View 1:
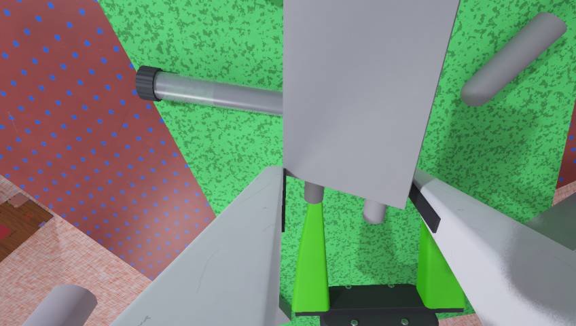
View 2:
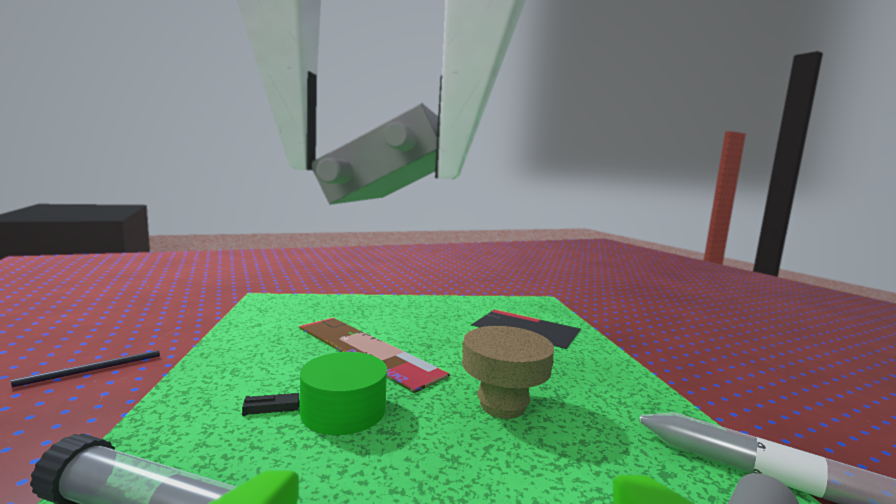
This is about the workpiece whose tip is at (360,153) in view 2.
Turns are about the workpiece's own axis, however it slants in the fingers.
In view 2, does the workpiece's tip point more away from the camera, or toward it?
toward
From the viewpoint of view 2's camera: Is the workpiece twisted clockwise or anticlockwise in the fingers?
anticlockwise
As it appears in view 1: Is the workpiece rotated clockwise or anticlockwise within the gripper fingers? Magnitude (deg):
clockwise, 29°
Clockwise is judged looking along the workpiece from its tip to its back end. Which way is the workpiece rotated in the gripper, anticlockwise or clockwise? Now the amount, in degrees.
anticlockwise, 29°
